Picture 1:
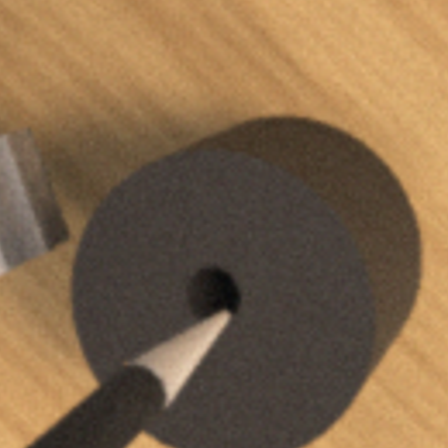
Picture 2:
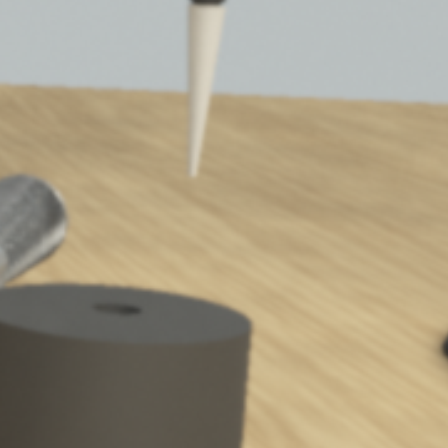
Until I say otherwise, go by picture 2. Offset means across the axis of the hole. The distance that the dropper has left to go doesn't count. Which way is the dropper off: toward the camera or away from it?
Toward the camera, 1 mm.
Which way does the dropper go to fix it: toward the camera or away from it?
Away from the camera, 1 mm.
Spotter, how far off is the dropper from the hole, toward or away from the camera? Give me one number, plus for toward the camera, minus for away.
+1 mm
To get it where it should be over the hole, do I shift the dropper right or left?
left
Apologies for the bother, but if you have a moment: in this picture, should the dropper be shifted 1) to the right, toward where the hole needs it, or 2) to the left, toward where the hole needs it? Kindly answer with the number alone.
2
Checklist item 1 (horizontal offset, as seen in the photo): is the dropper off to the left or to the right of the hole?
Right
